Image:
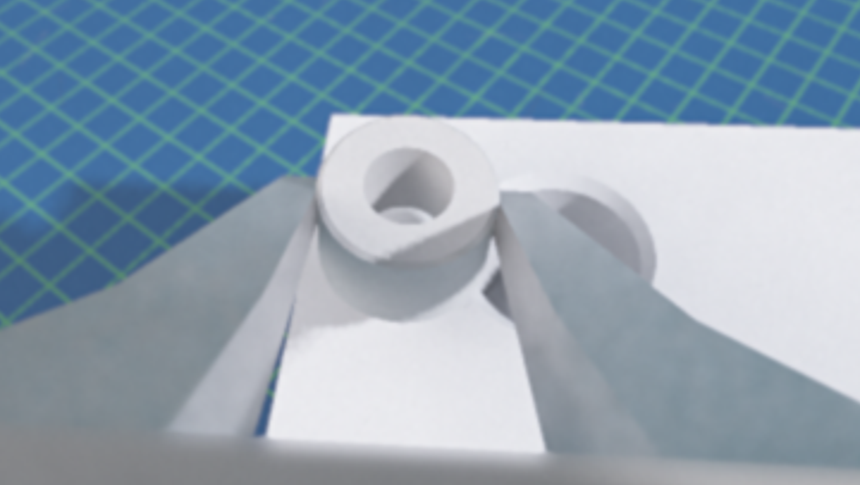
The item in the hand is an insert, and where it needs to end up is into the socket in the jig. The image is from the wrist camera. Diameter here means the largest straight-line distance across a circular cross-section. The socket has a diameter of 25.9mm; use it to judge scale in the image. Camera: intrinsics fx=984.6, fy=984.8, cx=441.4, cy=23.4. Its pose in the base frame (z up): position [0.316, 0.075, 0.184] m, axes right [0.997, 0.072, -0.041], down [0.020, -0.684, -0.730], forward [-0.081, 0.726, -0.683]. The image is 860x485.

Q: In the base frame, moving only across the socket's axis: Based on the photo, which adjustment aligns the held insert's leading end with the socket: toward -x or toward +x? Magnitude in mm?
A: +x, 21.8 mm

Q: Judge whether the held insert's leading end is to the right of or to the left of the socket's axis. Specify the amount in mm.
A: Left, 22.2 mm

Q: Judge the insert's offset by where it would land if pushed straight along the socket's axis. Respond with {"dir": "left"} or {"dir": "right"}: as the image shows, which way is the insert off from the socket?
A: {"dir": "left"}

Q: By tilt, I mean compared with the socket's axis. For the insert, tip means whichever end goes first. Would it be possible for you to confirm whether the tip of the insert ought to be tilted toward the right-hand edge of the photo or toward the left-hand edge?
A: It ought to be tilted toward the right-hand edge.

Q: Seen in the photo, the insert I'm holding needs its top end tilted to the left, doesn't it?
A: Yes

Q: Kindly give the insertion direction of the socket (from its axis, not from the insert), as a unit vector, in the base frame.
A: [0.00, 0.00, -1.00]

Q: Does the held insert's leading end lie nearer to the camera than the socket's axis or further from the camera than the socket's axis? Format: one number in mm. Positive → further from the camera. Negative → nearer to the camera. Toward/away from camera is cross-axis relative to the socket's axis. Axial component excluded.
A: -5.3

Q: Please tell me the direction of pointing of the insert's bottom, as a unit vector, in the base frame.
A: [-0.12, 0.05, -0.99]

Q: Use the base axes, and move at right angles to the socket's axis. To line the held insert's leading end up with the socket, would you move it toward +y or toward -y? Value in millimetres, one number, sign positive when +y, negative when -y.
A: 6.6
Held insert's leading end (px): (403, 244)
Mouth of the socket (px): (555, 249)
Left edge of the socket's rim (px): (470, 250)
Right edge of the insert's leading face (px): (487, 248)
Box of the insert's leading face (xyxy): [318, 173, 487, 322]
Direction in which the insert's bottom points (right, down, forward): [-0.08, 0.68, 0.72]
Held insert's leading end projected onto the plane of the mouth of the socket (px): (408, 282)
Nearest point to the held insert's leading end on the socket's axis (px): (558, 210)
